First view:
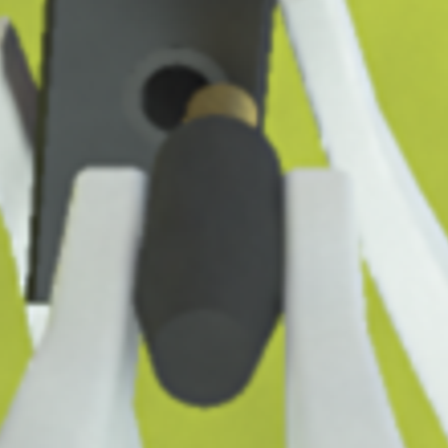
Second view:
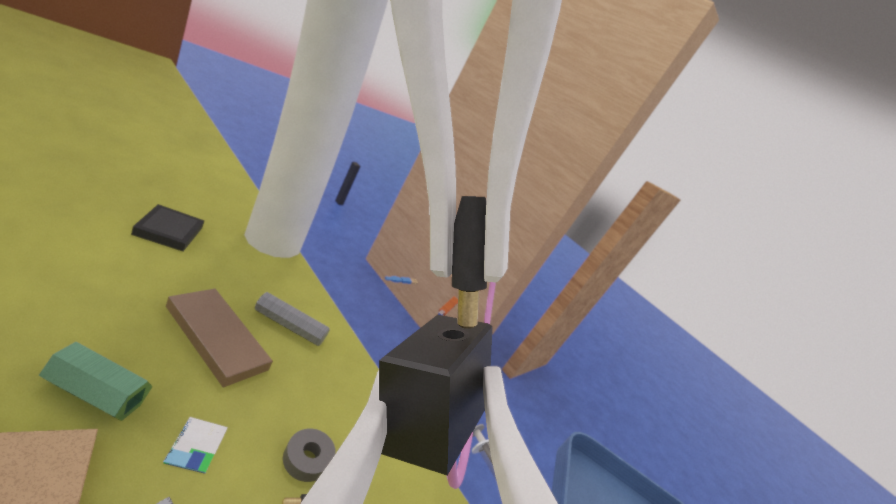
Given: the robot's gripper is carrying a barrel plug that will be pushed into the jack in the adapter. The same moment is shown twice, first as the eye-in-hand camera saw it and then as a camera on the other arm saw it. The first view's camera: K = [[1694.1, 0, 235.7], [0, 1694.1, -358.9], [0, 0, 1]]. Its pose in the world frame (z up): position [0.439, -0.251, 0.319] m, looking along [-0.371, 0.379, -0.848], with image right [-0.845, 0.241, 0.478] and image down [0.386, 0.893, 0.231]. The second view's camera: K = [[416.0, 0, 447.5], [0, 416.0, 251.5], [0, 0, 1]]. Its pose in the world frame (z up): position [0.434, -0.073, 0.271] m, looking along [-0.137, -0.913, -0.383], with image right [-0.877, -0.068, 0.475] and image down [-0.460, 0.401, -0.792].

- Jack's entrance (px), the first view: (177, 98)
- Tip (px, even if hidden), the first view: (222, 113)
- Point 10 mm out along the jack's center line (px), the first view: (169, 160)
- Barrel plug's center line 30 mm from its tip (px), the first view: (206, 316)
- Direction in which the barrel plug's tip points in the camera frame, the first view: [0.02, -0.13, 0.99]
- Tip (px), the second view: (467, 326)
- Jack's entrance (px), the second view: (453, 334)
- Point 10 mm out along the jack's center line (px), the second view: (454, 299)
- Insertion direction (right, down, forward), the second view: [-0.02, 0.98, 0.21]
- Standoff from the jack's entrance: 3 mm
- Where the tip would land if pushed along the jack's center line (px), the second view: (466, 336)
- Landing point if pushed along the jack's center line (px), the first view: (223, 97)
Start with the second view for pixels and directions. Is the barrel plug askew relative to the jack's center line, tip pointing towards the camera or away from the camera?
Towards
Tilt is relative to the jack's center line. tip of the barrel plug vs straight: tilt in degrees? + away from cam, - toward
-3°
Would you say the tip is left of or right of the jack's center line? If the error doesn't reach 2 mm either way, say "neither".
Right
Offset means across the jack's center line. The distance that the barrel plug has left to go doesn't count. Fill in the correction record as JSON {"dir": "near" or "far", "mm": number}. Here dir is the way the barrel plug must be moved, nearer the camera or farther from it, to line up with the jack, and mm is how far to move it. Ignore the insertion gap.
{"dir": "far", "mm": 1}
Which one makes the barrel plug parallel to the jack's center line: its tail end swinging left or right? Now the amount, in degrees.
Left, 1°
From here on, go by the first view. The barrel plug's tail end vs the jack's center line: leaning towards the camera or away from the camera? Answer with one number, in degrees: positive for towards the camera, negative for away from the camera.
3
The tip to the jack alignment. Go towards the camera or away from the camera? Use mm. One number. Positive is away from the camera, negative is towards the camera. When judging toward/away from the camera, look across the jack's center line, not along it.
1
